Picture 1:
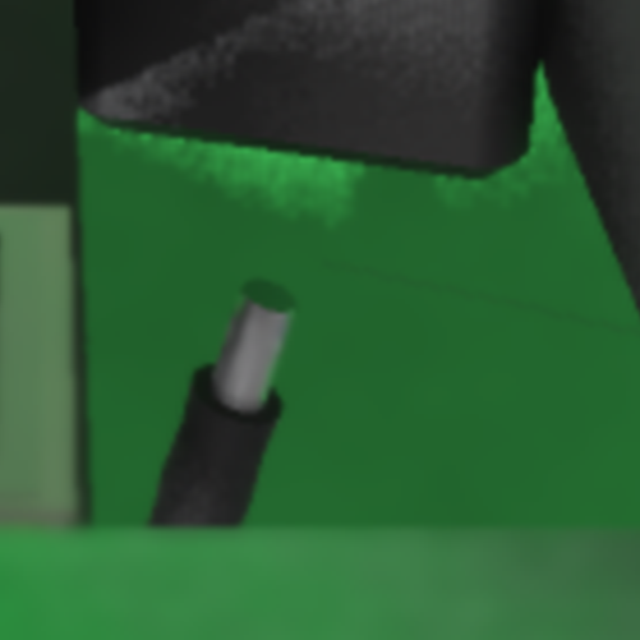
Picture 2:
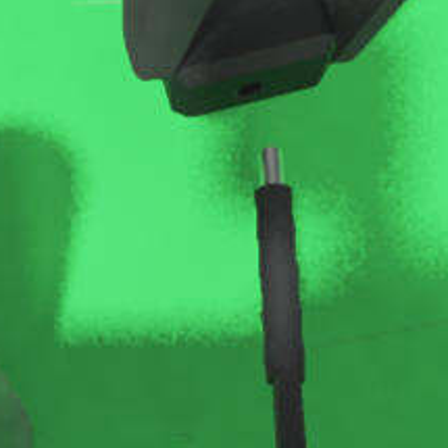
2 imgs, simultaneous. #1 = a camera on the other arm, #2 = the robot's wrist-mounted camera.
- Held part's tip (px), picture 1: [269, 295]
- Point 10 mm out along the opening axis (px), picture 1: [285, 234]
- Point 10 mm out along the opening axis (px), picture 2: [266, 142]
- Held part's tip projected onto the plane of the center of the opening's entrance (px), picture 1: [274, 121]
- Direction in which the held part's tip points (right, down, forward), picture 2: [-0.02, -0.93, 0.37]
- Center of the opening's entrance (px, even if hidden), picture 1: [288, 100]
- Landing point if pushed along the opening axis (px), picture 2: [248, 83]

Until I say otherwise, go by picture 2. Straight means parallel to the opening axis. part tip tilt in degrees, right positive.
12

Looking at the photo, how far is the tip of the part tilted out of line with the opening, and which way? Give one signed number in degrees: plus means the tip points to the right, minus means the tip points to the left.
12°
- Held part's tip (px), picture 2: [270, 152]
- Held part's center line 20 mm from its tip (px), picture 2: [278, 263]
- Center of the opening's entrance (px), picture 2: [249, 89]

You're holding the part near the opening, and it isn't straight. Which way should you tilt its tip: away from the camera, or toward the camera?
toward

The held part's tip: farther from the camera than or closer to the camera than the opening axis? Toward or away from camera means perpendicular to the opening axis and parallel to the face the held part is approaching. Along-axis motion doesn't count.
Closer

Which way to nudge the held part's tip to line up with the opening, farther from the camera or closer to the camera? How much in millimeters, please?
2.7 mm farther
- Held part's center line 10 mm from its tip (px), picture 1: [226, 426]
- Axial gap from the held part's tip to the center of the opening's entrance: 12.9 mm

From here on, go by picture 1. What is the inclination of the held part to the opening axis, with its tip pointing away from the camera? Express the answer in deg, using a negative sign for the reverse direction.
+6

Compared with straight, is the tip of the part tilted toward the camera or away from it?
The tip is tilted 6° away from the camera.

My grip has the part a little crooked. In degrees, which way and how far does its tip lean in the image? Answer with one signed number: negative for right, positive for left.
-15°

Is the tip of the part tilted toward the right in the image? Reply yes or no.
yes
